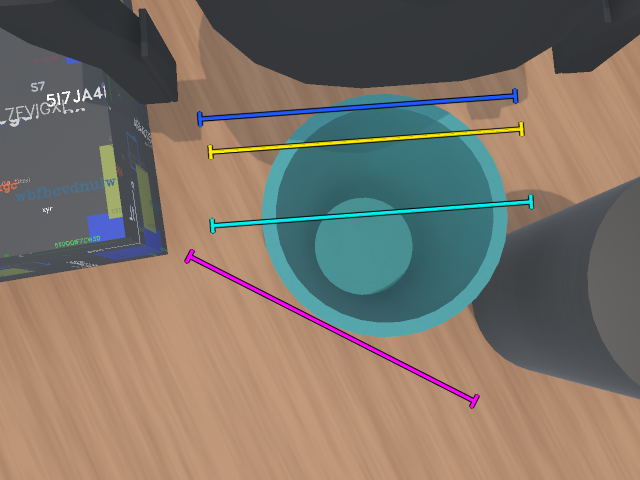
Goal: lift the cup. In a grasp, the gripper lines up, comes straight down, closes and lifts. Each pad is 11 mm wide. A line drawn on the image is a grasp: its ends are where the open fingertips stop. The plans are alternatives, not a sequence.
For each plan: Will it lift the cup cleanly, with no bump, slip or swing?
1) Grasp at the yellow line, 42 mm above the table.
No
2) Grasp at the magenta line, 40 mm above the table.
No
